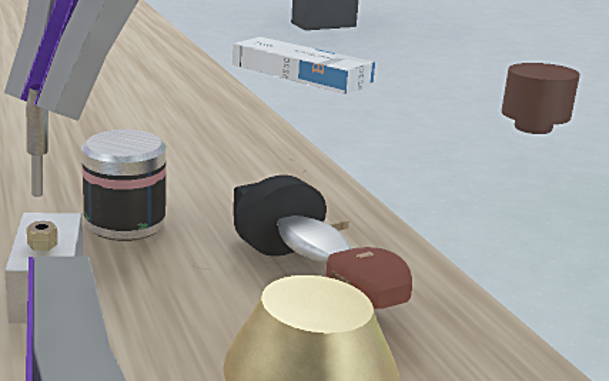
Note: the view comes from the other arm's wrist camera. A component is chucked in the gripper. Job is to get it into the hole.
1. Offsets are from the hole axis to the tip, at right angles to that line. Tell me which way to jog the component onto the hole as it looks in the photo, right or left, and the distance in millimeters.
Right, 1.0 millimeters

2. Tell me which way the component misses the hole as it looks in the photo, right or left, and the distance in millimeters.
Left, 1.0 millimeters

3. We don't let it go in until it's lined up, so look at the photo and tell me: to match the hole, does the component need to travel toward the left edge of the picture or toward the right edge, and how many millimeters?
Toward the right edge, 1.0 mm

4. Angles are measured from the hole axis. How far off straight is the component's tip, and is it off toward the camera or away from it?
8°, away from the camera

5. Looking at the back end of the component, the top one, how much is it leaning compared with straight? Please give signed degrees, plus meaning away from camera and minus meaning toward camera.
-8°

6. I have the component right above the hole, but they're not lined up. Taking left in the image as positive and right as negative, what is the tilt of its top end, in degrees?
-3°
